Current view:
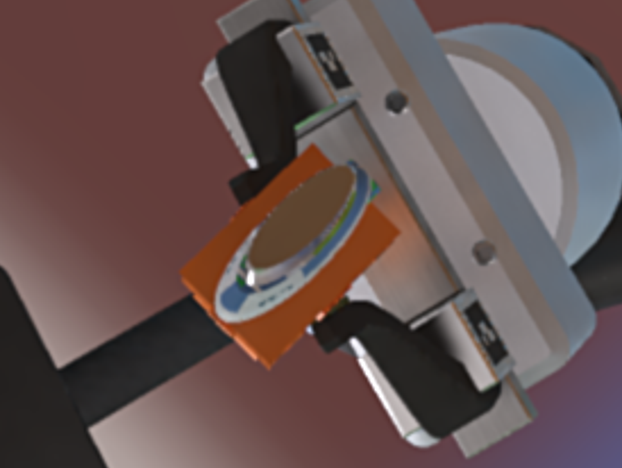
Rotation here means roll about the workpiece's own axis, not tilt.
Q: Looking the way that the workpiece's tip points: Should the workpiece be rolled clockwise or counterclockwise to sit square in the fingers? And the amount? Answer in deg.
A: Counterclockwise, 14°
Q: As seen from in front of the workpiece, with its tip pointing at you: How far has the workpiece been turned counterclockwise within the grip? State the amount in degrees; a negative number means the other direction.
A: 14
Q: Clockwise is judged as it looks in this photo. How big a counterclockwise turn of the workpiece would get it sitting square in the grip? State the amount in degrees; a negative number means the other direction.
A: -14
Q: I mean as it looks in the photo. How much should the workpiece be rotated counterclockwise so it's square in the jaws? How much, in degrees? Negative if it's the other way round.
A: -14
